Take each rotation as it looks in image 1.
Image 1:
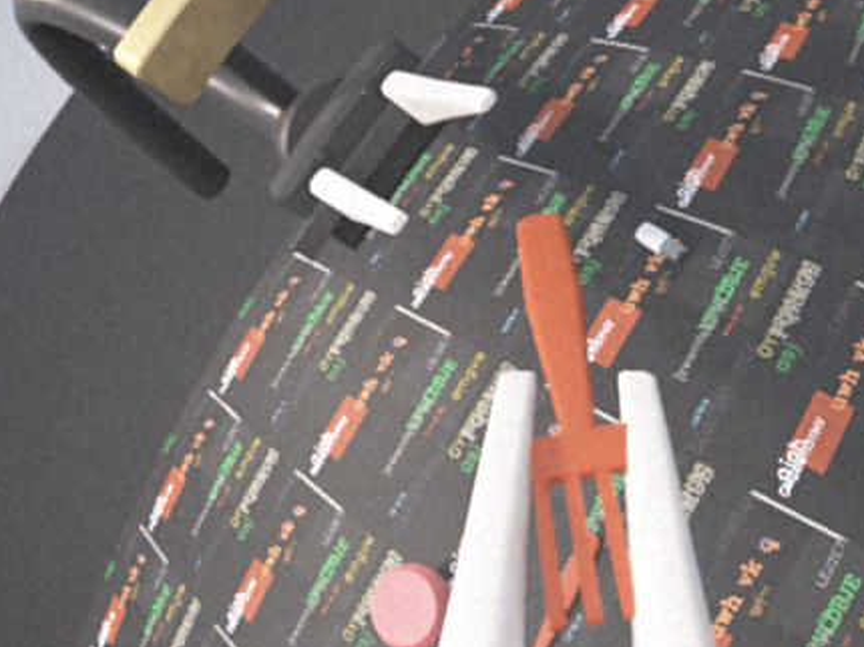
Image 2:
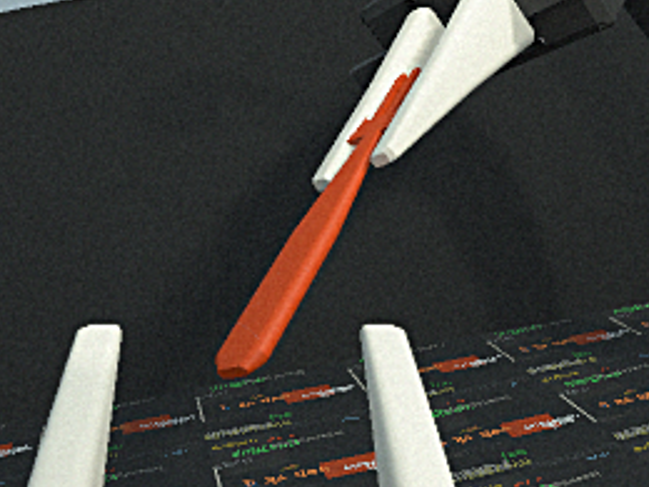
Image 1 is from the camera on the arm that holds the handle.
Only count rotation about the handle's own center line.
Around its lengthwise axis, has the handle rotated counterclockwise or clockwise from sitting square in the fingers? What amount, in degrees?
Counterclockwise, 7°
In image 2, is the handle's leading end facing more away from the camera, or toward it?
Toward
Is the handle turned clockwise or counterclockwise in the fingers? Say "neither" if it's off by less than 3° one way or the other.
Counterclockwise
